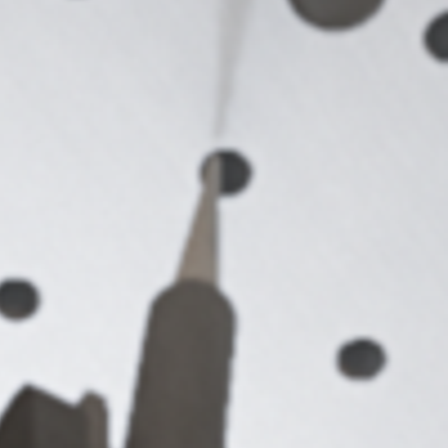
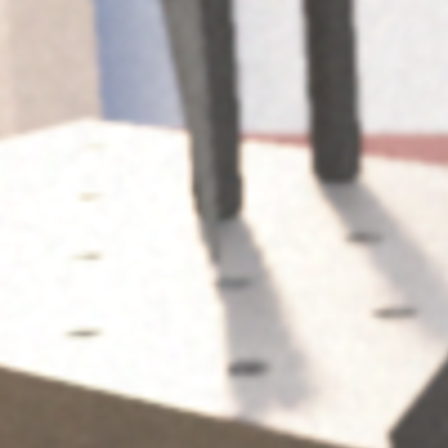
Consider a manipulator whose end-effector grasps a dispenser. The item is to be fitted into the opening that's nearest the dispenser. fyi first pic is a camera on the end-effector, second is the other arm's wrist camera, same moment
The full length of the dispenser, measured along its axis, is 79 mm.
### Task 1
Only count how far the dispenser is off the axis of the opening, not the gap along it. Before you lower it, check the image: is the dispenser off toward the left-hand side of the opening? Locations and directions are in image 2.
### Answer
Yes
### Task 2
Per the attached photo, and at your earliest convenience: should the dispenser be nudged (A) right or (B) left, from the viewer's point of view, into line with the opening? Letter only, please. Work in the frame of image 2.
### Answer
A
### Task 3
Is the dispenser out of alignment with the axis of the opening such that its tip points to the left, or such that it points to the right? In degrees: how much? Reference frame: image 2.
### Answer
Right, 4 deg
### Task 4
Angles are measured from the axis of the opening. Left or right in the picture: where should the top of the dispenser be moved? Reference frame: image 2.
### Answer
Right
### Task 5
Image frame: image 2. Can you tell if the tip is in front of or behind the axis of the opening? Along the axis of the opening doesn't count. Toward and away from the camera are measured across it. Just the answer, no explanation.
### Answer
Behind
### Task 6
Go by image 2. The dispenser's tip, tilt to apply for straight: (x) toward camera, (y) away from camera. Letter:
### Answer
y
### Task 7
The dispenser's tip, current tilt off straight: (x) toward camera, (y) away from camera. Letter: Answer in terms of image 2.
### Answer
x
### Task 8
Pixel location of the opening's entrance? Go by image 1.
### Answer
[225, 173]
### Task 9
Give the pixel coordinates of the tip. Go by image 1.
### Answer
[214, 158]
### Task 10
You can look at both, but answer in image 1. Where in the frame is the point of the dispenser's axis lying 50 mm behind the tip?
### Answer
[181, 397]
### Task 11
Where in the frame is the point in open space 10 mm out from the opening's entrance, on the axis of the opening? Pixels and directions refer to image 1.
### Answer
[227, 218]
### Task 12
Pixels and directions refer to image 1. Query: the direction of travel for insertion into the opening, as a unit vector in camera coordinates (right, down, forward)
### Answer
[0.05, -0.50, 0.87]
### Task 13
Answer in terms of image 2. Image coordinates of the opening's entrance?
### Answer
[231, 283]
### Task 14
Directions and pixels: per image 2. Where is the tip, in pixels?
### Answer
[216, 264]
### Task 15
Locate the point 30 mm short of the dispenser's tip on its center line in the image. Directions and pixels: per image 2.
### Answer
[183, 28]
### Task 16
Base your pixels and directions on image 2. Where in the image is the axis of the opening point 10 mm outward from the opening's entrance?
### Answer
[226, 205]
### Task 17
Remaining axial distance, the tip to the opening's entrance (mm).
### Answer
2.0 mm
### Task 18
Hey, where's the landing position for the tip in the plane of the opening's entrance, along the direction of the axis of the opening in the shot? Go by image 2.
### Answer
[217, 279]
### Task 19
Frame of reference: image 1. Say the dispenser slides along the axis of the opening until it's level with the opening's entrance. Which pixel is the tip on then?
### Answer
[214, 150]
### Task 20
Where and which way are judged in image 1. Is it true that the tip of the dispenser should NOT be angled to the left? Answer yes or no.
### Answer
no
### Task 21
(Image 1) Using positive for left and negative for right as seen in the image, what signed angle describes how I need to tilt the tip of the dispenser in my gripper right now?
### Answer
4°
